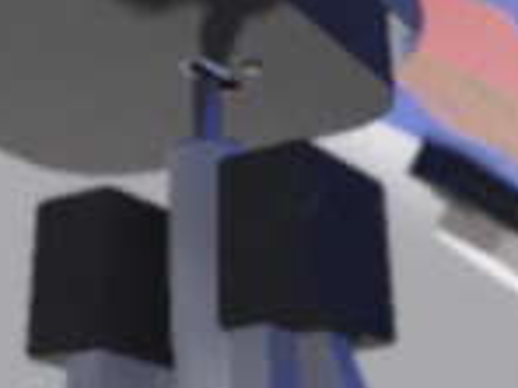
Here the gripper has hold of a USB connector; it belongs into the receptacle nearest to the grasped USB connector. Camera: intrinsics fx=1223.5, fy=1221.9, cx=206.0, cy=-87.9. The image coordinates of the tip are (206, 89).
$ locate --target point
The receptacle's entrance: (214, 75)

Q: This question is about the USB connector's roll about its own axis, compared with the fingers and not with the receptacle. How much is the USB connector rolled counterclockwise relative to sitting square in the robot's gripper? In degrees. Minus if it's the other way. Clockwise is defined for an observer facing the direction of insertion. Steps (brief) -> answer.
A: Across its tip, its midline runs from (194, 89) to (219, 88)
Square in the fingers, that would run from (196, 91) to (217, 86)
So it's rolled about 31° clockwise
Answer: -31
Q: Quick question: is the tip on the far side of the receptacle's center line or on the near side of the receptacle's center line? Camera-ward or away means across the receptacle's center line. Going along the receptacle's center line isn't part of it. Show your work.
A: Tip at (206, 89), receptacle at (214, 75)
Gap along the axis ≈ 2.1 mm
Pushed straight in, it lands at (206, 69)
Its miss has a component of 6.4 px to the near side
Scale that way ≈ 3.91 px/mm
Offset = 6.4 / 3.91 = 1.6 mm
Answer: Near side
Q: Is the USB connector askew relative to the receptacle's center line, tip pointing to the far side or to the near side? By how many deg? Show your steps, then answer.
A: If it were straight, the USB connector would be seen about 68° from end-on
It's seen about 70° from end-on
Its rear end leans 70 - 68 = 2° to the far side, so its tip points to the near side
Answer: 2° to the near side
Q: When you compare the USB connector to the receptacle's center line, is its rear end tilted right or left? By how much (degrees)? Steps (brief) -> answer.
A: Tip at (206, 89)
20 mm back along its center line: (214, 298)
If it were straight, that would be at (209, 296)
The difference has a component of 5.5 px right
At about 11.06 px/mm, that's 5.5 / 11.06 = 0.5 mm
Its rear end leans asin(0.5 / 20) = 1° that way, so its tip points left
Answer: 1° right
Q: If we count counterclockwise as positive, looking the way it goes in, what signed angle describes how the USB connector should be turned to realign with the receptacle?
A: 26°
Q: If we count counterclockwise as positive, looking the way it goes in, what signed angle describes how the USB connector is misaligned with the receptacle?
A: -26°
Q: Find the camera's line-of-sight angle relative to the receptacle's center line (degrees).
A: 67
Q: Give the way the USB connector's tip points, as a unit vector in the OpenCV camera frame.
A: [-0.04, -0.88, 0.47]
